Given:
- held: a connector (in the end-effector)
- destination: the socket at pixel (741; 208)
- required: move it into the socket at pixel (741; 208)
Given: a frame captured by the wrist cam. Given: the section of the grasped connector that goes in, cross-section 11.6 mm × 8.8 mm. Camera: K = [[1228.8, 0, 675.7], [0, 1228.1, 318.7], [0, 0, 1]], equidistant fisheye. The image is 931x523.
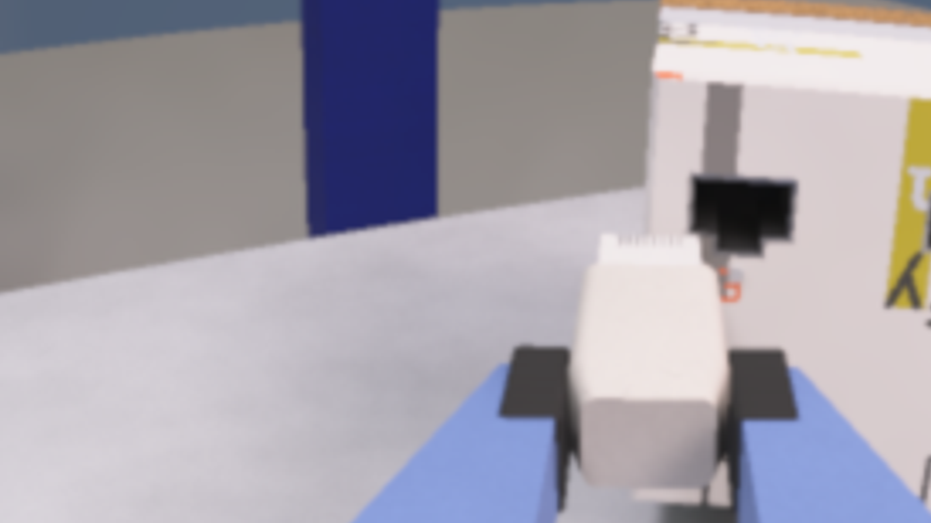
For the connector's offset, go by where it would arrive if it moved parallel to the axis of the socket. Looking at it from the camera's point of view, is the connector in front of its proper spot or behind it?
behind
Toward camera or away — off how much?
6.7 mm away from the camera.
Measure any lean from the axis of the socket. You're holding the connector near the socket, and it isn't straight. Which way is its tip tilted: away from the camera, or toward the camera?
toward
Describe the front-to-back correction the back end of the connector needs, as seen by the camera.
Leaning toward the camera
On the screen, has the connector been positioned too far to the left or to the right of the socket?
It has been positioned too far to the left.
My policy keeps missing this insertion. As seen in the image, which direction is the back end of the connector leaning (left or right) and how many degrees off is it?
Right, 2 degrees
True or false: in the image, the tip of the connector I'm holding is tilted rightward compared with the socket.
False
